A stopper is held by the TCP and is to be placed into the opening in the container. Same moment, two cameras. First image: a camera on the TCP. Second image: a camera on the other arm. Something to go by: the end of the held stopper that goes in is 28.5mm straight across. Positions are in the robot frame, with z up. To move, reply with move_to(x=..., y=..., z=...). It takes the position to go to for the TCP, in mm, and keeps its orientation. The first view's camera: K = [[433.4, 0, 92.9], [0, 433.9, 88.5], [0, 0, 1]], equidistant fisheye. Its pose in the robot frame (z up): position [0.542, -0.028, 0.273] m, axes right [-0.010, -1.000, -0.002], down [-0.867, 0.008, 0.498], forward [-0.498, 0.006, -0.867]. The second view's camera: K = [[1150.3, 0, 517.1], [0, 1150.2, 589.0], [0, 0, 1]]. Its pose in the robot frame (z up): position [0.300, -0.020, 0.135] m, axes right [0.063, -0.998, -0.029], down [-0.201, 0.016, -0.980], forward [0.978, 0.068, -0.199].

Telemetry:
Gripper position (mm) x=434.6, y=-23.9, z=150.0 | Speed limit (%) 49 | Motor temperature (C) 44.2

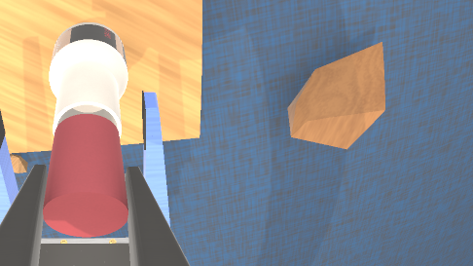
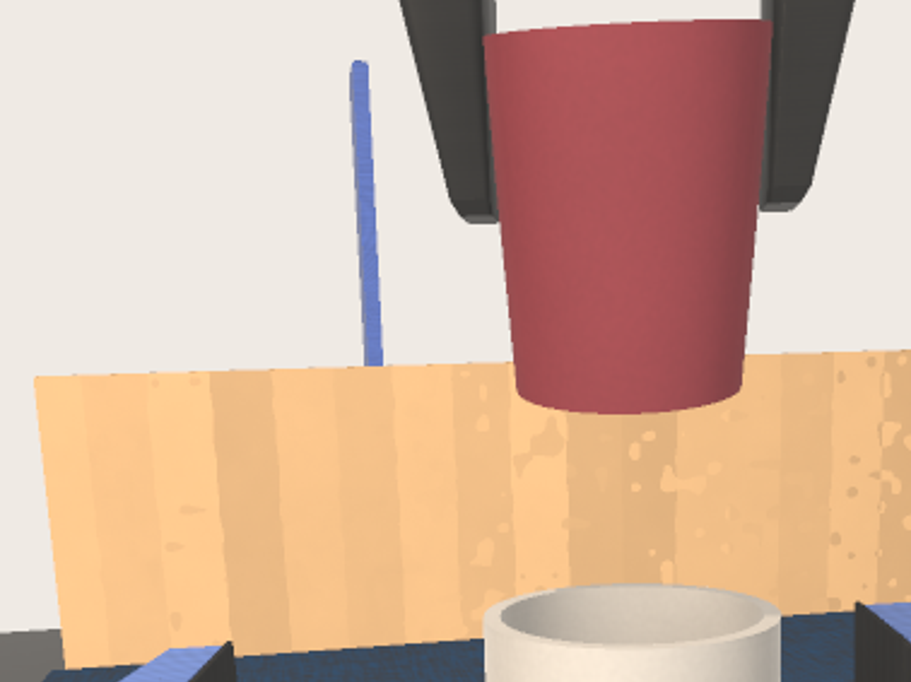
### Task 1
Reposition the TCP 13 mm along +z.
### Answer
move_to(x=434.6, y=-23.9, z=163.0)
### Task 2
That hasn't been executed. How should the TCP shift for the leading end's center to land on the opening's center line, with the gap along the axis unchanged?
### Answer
move_to(x=420.4, y=-23.5, z=150.0)
